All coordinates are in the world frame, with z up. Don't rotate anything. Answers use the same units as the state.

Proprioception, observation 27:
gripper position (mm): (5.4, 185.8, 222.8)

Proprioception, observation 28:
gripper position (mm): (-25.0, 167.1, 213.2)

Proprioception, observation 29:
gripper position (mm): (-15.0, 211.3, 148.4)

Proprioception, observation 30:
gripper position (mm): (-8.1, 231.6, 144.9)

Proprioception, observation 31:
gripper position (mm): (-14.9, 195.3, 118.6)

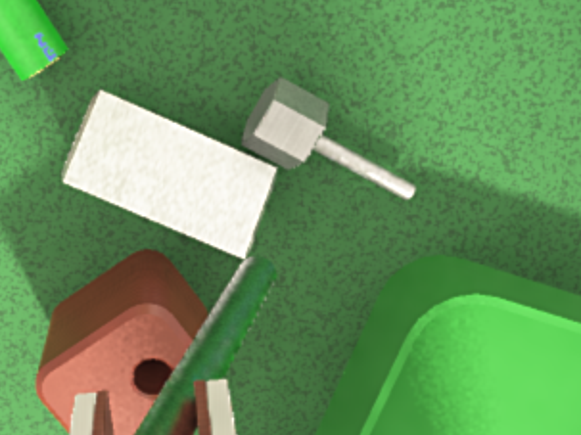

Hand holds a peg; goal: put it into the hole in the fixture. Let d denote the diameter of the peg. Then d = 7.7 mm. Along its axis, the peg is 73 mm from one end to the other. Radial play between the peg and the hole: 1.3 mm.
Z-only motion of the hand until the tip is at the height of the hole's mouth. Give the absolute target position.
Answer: (-14.9, 195.3, 90.1)

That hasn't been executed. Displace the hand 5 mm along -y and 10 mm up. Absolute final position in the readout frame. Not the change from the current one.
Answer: (-14.9, 190.3, 128.6)
